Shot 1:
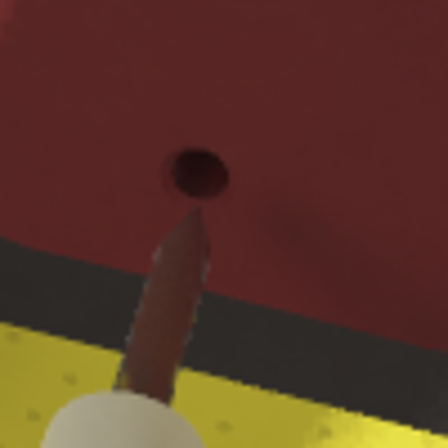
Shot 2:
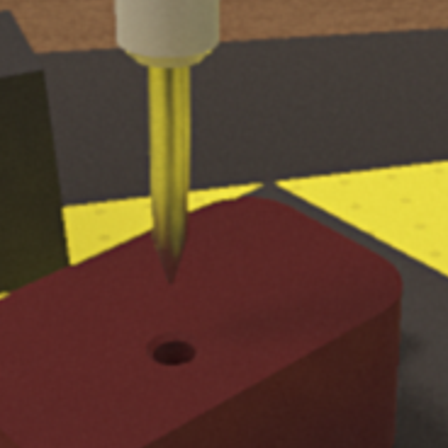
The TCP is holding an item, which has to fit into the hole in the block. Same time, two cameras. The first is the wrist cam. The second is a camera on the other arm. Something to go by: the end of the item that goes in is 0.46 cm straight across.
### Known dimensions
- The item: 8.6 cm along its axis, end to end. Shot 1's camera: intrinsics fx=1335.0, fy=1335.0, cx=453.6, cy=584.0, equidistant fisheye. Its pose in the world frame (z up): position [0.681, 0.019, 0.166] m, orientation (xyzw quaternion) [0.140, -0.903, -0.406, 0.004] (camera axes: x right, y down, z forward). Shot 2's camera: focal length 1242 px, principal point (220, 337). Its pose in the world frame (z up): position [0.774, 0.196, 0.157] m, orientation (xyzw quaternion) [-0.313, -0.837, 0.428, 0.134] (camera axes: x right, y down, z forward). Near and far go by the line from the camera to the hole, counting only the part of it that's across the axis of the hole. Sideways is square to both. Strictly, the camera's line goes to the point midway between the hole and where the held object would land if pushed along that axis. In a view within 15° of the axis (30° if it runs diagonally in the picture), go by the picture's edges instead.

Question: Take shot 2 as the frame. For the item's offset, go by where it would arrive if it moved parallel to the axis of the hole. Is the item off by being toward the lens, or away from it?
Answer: Away from the lens, 3 mm.
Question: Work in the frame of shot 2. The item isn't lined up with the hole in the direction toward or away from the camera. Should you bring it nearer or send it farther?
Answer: Nearer
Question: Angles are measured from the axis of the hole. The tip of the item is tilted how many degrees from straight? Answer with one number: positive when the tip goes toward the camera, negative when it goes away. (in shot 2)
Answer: +4°
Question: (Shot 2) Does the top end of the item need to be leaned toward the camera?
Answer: Yes
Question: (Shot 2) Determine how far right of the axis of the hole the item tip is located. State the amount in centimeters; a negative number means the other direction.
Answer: 0.0
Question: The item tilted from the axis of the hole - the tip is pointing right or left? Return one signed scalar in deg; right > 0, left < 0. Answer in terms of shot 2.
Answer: -4
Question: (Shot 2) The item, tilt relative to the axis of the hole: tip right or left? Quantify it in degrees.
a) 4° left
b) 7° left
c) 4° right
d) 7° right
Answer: a
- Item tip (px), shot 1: (197, 210)
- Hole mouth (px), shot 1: (197, 179)
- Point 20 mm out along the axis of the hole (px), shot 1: (137, 300)
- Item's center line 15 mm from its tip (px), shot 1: (167, 308)
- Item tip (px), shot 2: (170, 283)
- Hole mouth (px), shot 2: (174, 348)
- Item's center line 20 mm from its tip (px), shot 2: (169, 140)
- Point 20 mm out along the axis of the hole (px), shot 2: (163, 217)
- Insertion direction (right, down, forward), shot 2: [0.04, 0.80, 0.60]
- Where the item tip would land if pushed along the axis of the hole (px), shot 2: (175, 334)
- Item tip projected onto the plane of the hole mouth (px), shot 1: (220, 164)
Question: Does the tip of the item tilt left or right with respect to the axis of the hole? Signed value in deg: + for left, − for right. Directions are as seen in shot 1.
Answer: 5
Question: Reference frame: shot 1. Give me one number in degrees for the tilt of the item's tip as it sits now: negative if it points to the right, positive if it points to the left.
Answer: +5°
